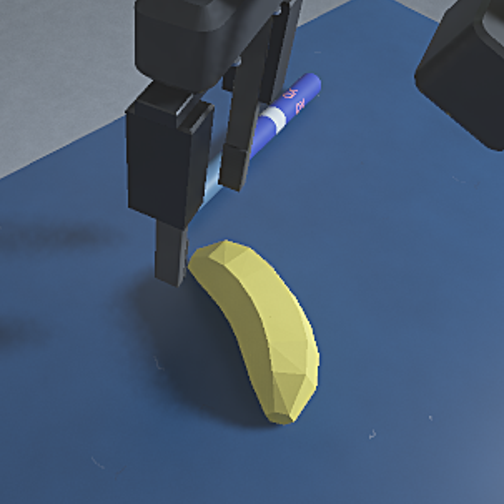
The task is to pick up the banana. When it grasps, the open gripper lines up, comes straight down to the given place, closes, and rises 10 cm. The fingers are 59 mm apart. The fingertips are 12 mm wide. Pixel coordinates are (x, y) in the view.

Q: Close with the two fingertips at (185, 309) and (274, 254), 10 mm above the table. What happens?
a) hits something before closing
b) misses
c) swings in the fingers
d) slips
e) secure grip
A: e
